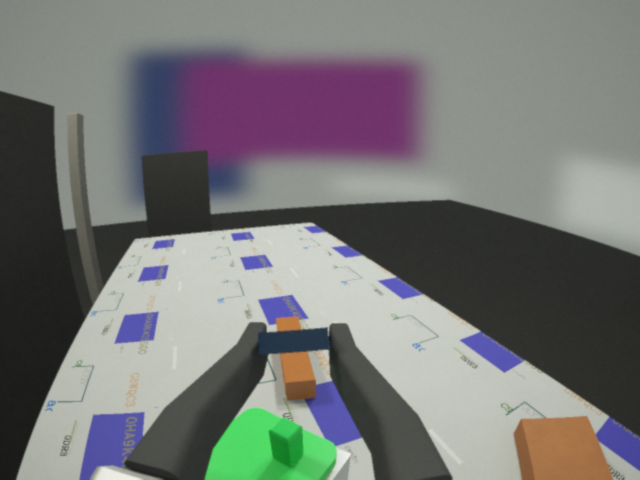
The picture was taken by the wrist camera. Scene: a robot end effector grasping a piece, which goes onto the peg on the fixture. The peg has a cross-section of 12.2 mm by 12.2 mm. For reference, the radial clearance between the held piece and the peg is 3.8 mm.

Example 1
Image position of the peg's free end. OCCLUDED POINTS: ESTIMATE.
(285, 427)

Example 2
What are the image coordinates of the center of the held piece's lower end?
(297, 351)

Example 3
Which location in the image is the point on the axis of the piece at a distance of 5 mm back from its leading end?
(296, 339)

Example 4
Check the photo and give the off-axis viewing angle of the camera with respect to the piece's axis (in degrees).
88

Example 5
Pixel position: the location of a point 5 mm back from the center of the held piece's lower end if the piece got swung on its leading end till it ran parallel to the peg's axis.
(296, 341)

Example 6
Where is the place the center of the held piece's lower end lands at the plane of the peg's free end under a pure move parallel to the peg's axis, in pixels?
(300, 423)

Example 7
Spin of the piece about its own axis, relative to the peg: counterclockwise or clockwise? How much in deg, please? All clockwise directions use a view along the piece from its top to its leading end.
32 degrees counterclockwise

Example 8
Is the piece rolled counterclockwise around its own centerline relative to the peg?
yes

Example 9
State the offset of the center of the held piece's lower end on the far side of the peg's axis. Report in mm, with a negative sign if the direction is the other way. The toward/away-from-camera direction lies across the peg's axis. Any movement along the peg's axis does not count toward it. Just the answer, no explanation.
2.3

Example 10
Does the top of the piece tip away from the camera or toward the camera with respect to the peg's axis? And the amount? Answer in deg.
35 degrees away

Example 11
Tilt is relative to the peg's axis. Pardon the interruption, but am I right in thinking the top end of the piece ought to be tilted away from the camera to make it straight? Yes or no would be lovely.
No

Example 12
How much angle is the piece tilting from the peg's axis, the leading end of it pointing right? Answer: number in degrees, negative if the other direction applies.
2

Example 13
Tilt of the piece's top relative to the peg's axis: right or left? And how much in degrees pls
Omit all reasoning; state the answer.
2 degrees left

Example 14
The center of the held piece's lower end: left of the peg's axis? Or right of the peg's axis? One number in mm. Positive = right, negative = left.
7.8

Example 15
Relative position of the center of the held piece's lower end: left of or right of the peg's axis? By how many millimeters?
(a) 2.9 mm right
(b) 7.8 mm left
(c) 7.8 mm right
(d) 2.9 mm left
c

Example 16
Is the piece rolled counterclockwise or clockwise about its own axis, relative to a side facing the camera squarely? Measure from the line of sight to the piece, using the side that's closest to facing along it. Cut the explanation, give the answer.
clockwise

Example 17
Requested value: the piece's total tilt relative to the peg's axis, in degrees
35
